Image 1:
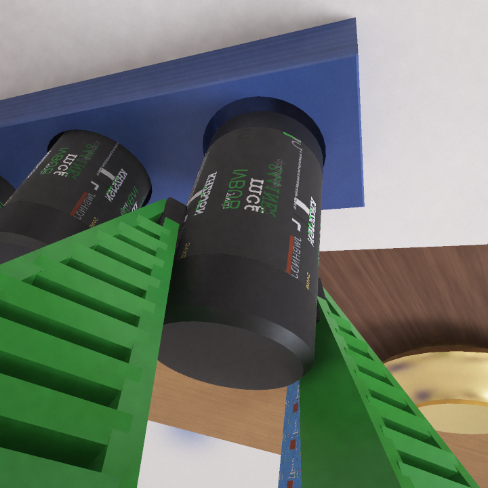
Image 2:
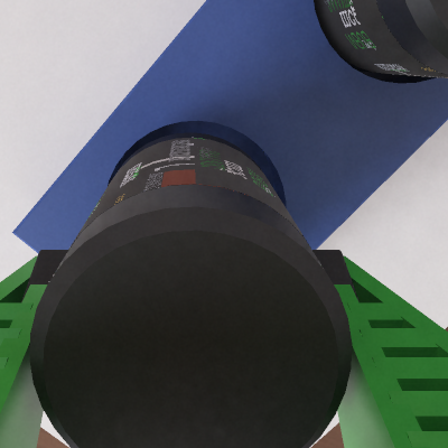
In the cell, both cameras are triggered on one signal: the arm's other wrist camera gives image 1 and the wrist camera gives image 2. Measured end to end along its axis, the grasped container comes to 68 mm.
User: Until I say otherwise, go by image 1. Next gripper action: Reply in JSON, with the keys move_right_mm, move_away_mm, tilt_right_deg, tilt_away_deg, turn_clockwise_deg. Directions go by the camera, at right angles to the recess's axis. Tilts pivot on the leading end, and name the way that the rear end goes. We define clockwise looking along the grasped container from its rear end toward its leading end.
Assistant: {"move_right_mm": -1.1, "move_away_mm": -0.3, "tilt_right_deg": 0, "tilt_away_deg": 0, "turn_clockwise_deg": 0}
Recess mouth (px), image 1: x=262, y=155
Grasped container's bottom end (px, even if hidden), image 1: x=265, y=160
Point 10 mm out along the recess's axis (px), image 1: x=258, y=174
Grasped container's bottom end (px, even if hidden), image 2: x=189, y=216
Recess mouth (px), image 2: x=195, y=213
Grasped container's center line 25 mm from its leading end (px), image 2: x=190, y=252
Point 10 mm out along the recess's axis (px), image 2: x=195, y=225
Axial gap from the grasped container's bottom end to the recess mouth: 2.0 mm
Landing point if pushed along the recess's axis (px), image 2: x=189, y=214
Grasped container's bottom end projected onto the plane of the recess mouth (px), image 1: x=266, y=156
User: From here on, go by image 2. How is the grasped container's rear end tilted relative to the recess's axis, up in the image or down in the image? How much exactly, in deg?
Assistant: 0°
